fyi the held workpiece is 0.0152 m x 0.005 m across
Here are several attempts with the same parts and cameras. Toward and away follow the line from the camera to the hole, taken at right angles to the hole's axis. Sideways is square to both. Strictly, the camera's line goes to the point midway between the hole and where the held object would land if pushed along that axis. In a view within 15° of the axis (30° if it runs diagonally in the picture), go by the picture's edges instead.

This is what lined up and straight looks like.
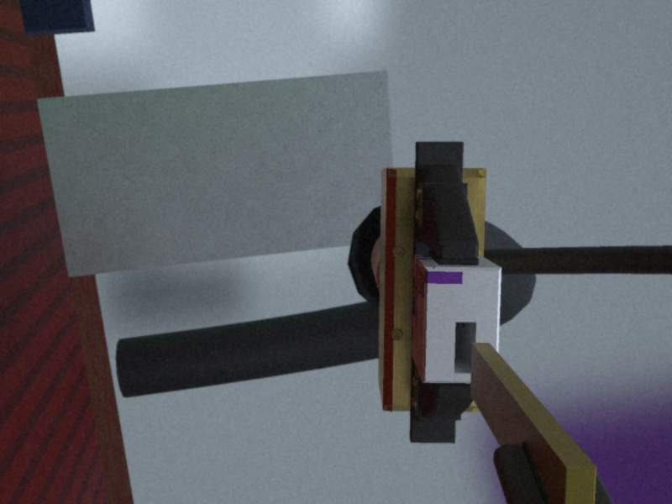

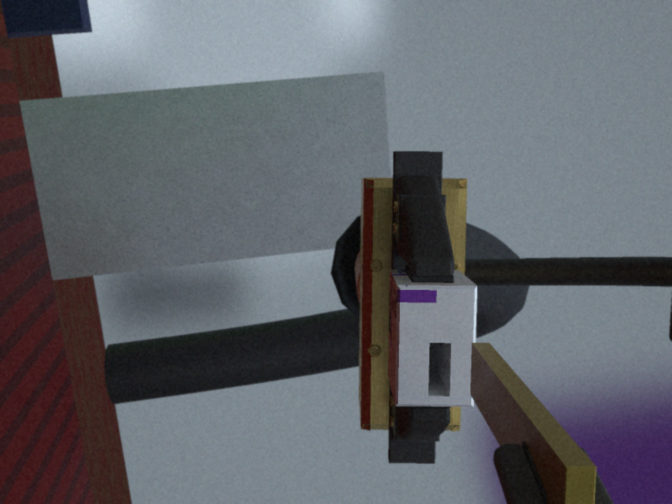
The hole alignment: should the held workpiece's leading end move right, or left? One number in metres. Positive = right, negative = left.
-0.0103
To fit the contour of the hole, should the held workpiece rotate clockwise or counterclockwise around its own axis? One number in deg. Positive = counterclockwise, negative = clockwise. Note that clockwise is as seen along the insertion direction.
0
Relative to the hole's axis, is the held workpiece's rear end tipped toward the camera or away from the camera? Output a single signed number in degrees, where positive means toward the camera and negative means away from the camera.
0
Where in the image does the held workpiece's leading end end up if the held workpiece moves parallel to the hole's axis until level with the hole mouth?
(471, 356)
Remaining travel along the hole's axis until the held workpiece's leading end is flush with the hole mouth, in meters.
0.0131 m

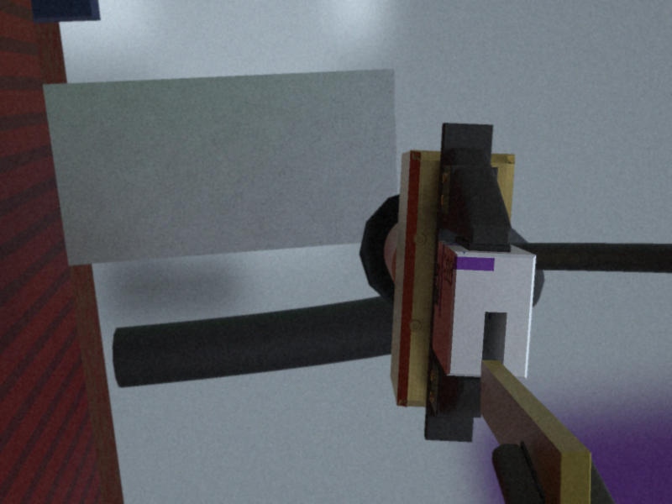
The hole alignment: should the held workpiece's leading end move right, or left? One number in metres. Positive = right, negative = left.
0.0034
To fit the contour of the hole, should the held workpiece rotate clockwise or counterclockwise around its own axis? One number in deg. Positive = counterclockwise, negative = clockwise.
-2
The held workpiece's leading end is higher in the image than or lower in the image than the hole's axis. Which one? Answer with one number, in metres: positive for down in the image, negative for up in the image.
0.0111
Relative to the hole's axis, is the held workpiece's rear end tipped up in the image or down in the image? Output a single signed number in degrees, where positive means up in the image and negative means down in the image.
5
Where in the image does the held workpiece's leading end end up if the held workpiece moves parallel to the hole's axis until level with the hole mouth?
(481, 375)
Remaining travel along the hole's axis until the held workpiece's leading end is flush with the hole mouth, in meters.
0.0110 m

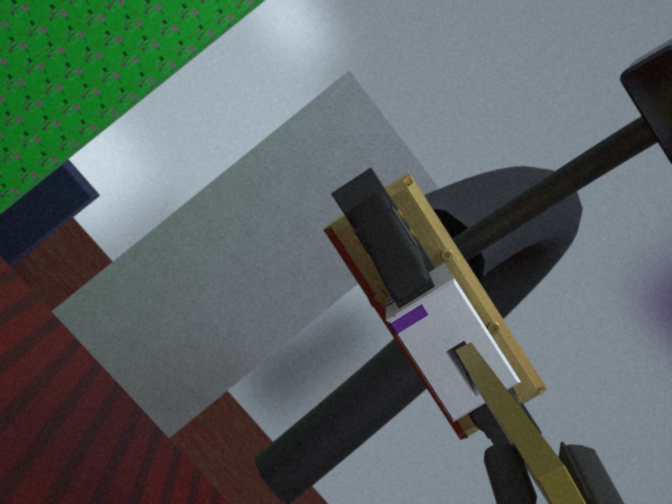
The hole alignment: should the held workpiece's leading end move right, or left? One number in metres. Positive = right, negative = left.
-0.0017
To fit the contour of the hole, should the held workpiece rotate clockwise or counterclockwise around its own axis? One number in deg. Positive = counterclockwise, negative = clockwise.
3
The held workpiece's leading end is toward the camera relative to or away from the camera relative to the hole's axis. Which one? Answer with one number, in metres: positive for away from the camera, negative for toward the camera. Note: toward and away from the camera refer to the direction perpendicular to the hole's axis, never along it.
-0.0030
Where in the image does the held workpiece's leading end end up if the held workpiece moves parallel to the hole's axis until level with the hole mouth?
(470, 357)
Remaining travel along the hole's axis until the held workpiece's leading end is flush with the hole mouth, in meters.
0.0112 m

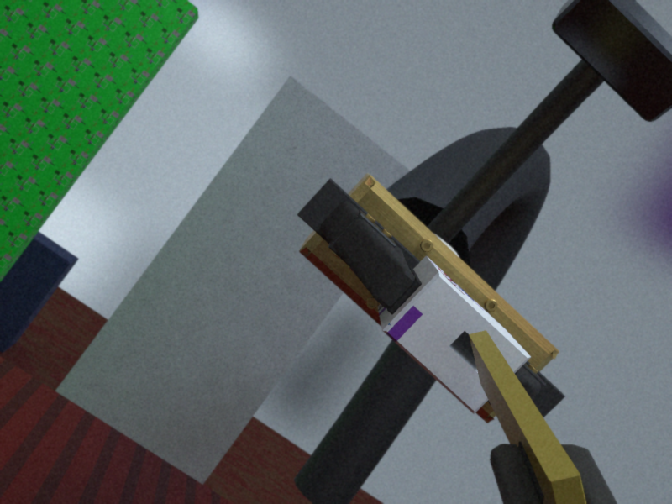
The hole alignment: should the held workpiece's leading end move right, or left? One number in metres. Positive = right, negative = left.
-0.0003
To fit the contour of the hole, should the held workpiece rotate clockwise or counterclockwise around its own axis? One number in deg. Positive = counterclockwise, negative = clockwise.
33
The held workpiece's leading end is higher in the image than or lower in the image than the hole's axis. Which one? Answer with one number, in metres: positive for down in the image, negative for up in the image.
-0.0022
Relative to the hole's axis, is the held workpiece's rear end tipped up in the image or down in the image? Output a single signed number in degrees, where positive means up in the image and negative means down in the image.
-2
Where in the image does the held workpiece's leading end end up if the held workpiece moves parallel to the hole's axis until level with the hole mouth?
(478, 349)
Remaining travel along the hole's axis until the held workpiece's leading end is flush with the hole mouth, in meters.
0.0074 m

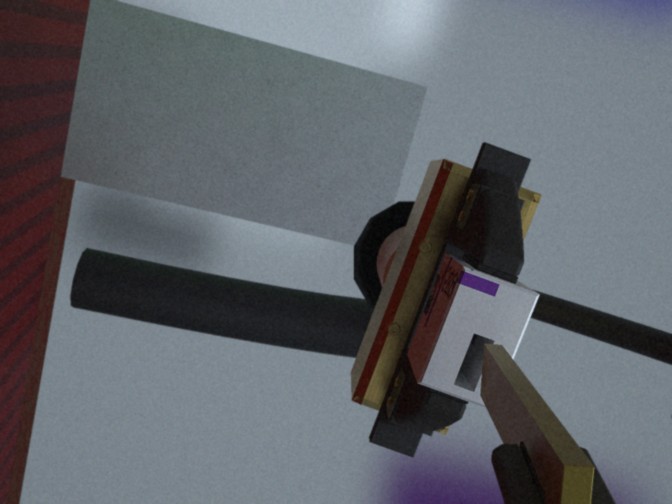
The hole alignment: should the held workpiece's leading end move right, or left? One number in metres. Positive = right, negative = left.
-0.0033
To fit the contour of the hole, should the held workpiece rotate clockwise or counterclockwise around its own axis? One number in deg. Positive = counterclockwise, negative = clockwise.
-17
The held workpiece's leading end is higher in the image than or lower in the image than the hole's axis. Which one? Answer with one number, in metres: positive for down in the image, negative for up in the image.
-0.0002
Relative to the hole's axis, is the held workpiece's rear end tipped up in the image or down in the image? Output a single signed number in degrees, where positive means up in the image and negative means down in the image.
0
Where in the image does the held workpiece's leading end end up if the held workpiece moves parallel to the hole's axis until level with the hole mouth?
(485, 362)
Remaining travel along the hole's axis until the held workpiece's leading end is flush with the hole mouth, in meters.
0.0083 m
